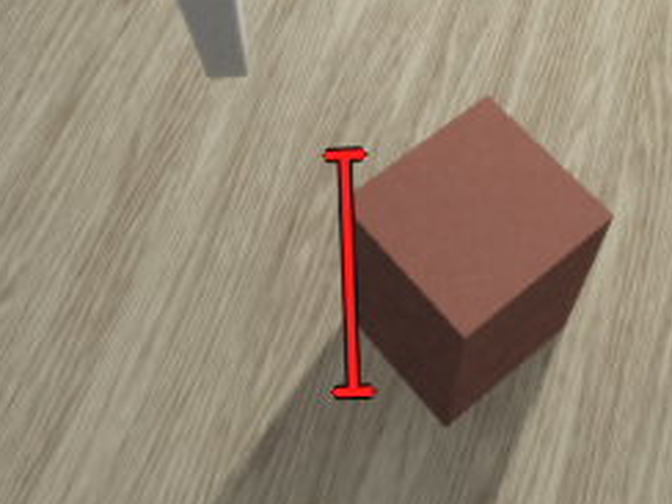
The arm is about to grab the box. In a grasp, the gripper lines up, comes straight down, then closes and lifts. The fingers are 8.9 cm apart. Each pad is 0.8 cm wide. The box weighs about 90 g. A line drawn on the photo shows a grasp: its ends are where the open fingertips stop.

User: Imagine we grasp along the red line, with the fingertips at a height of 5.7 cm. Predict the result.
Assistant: It slips out as the fingers close.
